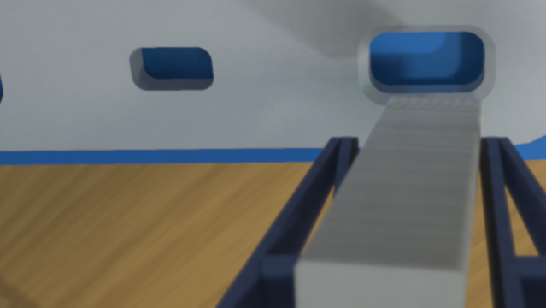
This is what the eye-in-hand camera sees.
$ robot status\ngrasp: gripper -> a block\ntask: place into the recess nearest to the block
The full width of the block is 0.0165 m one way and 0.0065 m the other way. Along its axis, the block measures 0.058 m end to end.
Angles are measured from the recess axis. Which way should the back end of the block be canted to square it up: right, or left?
It should be canted right.
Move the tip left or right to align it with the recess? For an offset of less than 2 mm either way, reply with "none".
none
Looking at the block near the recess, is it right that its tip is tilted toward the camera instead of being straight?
No
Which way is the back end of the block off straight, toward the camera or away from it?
Toward the camera, by 6.3°.
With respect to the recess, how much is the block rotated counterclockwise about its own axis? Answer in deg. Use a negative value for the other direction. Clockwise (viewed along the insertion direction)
-0.7
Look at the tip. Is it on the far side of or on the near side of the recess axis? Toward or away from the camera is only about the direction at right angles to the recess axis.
far side
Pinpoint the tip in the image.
(435, 115)
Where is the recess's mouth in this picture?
(426, 66)
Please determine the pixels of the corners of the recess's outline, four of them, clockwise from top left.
(366, 35), (486, 34), (485, 96), (369, 97)
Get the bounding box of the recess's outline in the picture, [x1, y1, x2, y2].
[366, 34, 486, 97]
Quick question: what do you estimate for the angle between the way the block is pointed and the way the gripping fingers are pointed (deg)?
23.1
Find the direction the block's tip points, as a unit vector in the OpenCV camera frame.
[0.12, -0.23, 0.97]
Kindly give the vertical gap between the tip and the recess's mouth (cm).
1.5
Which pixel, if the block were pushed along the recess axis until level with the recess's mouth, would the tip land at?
(434, 83)
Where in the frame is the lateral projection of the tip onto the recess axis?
(427, 96)
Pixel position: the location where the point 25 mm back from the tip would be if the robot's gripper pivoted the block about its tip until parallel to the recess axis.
(439, 186)
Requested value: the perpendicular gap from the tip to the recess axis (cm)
0.4
